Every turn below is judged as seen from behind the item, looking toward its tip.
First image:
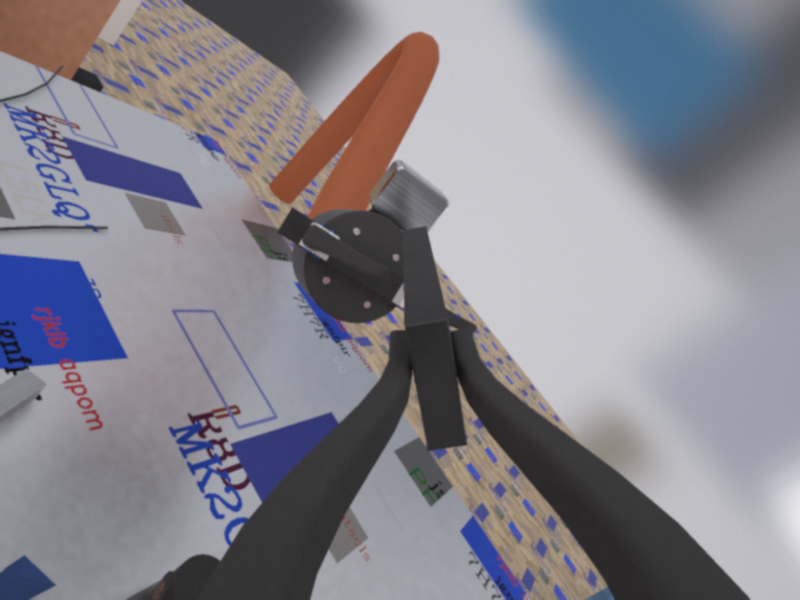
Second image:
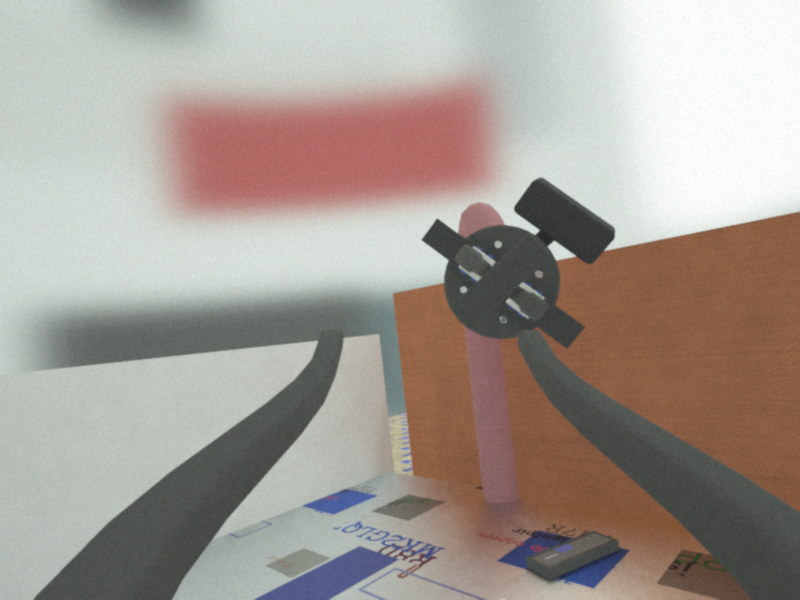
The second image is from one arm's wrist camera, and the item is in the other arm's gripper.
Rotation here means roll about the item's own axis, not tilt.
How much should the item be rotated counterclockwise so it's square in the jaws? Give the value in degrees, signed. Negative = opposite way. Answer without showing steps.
-10
